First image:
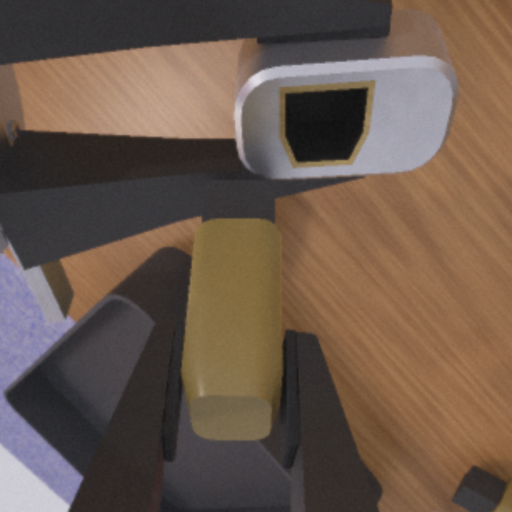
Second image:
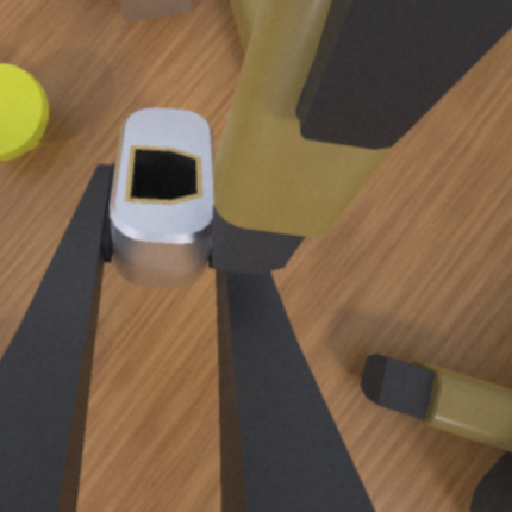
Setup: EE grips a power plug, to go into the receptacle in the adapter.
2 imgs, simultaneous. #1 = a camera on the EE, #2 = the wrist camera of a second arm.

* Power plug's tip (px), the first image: [240, 205]
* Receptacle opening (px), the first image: [324, 127]
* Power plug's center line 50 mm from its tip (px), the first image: [231, 408]
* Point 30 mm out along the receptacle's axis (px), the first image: [334, 234]
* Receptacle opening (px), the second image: [164, 174]
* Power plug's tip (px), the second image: [246, 241]
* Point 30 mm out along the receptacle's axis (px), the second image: [176, 37]
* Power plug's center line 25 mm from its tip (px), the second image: [296, 140]
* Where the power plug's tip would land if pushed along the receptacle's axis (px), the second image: [245, 243]
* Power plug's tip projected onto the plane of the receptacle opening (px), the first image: [240, 204]
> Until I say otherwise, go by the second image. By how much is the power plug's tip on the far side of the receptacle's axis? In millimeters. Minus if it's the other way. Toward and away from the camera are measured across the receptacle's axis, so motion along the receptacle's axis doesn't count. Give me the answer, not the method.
-14
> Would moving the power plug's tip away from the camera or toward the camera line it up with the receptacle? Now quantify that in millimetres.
Away, 14 mm
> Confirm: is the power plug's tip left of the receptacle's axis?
No
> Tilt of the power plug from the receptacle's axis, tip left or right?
Left
